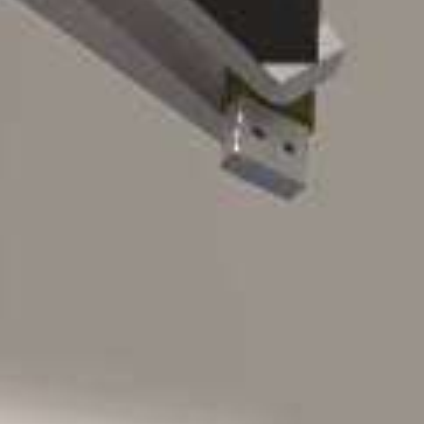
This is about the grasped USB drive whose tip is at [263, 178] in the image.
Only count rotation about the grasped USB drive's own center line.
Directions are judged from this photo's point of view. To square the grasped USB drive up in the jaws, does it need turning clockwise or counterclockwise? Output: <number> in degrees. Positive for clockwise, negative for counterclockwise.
-9
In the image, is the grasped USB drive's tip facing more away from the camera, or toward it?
Toward
